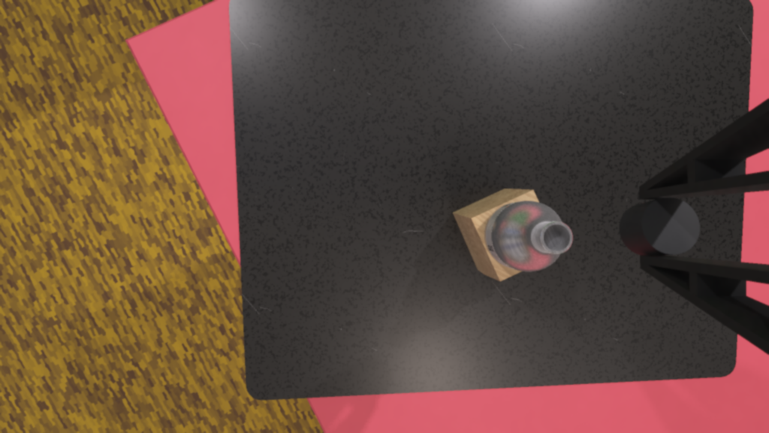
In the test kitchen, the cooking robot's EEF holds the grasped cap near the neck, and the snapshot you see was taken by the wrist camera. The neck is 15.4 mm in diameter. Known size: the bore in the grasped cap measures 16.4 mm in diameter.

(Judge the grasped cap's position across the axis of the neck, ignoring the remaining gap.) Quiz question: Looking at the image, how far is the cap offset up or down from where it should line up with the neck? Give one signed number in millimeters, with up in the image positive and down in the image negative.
+4.4 mm
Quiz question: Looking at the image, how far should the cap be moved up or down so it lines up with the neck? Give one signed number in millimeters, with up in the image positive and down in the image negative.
-4.4 mm
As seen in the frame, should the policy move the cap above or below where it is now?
Below
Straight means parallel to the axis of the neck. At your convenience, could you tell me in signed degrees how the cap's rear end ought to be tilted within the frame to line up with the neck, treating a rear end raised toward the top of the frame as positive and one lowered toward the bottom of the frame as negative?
-6°
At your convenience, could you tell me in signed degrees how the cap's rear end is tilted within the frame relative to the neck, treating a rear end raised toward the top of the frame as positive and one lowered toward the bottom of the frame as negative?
+6°
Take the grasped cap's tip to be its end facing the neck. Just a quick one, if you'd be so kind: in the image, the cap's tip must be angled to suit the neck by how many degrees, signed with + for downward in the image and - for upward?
-6°
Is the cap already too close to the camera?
No
